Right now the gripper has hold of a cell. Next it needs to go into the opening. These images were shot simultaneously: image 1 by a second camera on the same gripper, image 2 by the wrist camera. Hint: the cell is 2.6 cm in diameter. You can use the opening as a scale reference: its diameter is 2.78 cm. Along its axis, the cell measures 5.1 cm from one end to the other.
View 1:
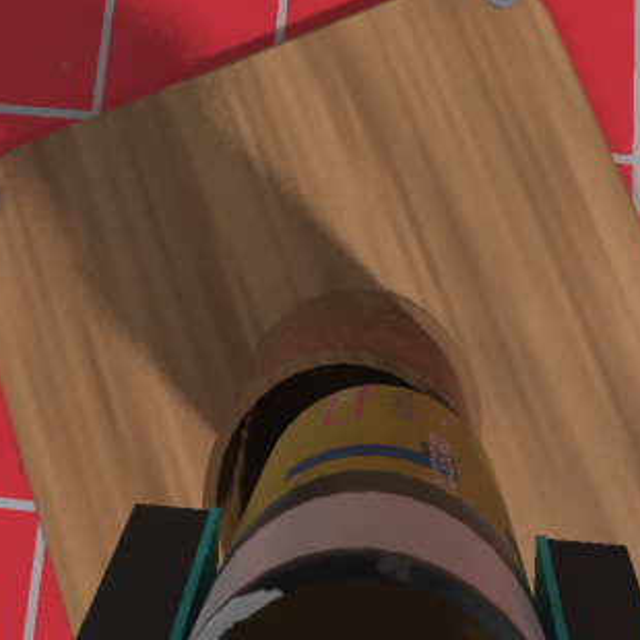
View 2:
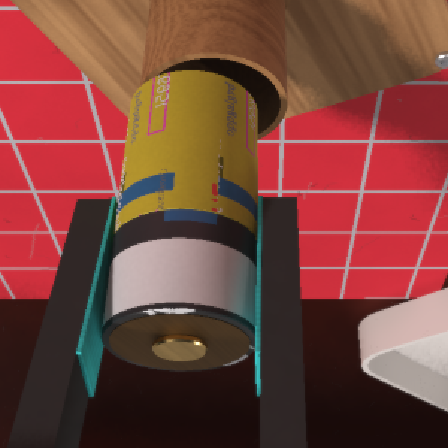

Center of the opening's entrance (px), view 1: (345, 503)
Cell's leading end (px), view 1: (380, 518)
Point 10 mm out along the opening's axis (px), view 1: (340, 536)
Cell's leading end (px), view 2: (194, 111)
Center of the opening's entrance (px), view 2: (213, 104)
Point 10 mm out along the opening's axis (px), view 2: (211, 142)
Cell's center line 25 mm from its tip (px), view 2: (188, 215)
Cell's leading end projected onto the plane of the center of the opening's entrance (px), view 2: (195, 103)
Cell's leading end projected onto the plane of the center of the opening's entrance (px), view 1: (380, 511)
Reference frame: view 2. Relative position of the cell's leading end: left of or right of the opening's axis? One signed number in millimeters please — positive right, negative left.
-4
